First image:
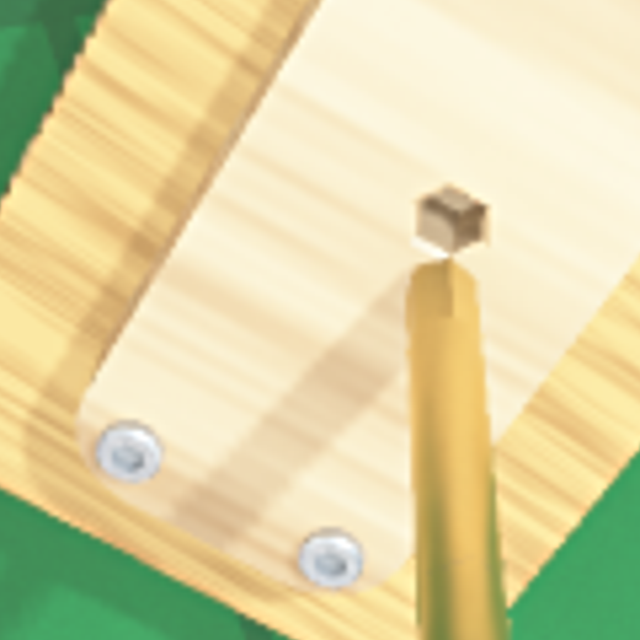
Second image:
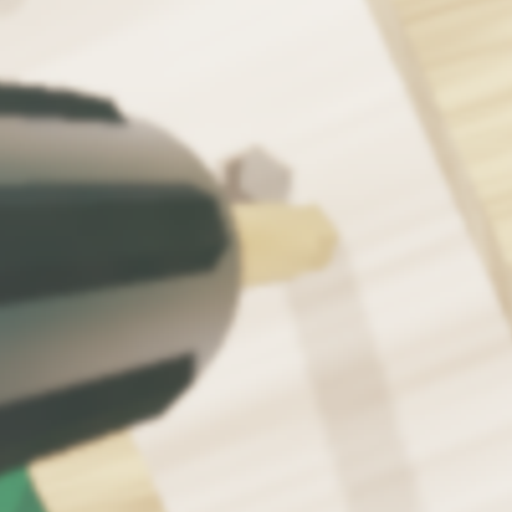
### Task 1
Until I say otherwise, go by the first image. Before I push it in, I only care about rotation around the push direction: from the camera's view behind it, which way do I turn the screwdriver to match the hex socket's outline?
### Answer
Counterclockwise

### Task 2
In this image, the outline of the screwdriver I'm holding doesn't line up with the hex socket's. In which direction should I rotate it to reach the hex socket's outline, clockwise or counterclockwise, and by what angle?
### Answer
Counterclockwise, 14°.

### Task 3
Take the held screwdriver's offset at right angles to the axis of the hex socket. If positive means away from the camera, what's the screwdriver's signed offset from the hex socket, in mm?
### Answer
+5.2 mm

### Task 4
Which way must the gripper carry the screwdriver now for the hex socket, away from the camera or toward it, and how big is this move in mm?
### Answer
Toward the camera, 5.2 mm.

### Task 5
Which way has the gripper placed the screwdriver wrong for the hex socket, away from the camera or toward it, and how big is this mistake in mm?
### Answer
Away from the camera, 5.2 mm.

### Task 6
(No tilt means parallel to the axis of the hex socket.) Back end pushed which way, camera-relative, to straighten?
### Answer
Away from the camera.

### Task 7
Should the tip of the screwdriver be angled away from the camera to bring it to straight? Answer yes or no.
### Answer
no

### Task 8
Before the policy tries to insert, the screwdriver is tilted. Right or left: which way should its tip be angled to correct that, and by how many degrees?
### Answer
Right, 8 degrees
